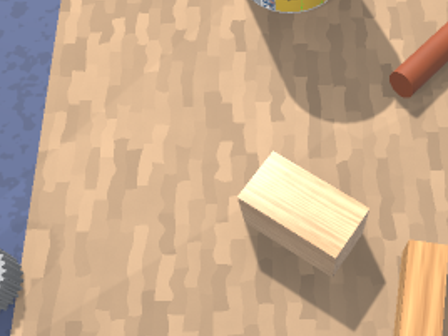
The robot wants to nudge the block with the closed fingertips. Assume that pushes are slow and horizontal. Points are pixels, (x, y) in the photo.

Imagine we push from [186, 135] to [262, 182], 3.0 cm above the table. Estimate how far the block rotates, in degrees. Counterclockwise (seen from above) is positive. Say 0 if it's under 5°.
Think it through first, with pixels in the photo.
In the photo, it goes mostly right.
The center of mass is at [303, 215]. Projected to the push's height, it's at [303, 206].
The push's line passes through the center of mass.
Pushing right, through the center of mass, slides it with almost no turn.
Answer: 0
